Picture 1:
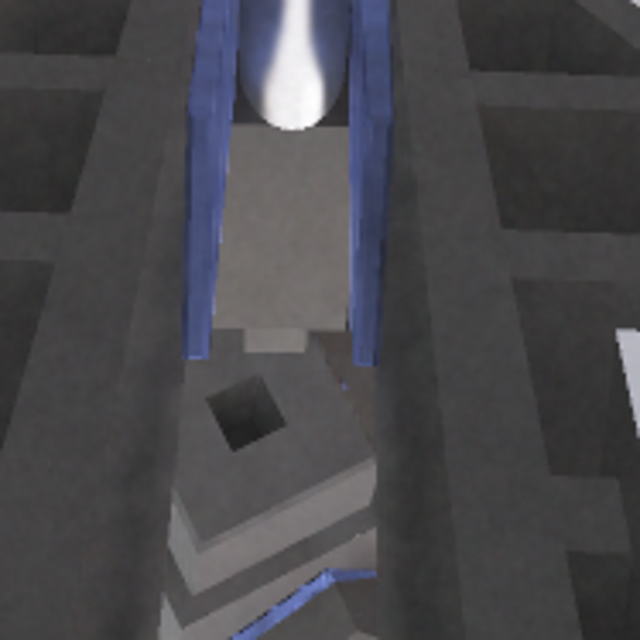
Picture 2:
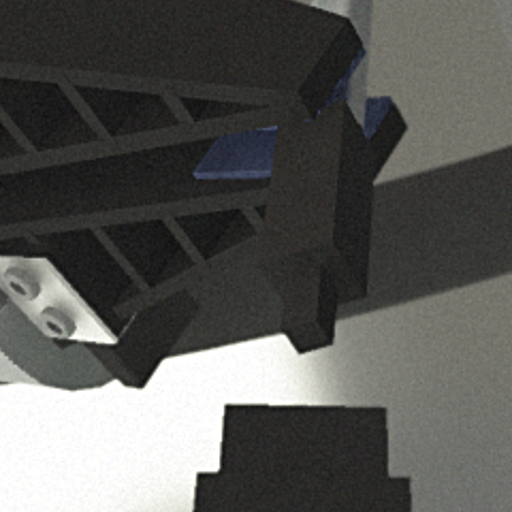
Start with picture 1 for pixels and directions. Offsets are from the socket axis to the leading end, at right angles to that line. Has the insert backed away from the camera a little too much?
Yes
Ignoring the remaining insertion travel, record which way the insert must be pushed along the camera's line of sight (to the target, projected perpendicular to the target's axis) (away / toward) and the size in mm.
Toward, 0.6 mm
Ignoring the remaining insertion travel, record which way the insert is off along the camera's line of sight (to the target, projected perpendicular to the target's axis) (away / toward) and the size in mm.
Away, 0.6 mm
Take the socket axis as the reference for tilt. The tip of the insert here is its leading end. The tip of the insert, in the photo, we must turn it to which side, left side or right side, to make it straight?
left
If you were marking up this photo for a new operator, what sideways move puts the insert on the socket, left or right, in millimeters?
Left, 0.8 mm
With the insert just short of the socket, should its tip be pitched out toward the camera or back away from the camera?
Back away from the camera
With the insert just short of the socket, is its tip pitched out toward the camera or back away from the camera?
Out toward the camera
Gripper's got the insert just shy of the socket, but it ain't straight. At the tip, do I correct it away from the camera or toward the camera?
Away
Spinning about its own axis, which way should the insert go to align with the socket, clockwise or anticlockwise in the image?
It should go anticlockwise.
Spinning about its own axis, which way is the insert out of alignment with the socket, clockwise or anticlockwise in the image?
It's out clockwise.
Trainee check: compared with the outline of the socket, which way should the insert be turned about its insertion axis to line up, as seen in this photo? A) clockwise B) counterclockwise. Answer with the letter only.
B
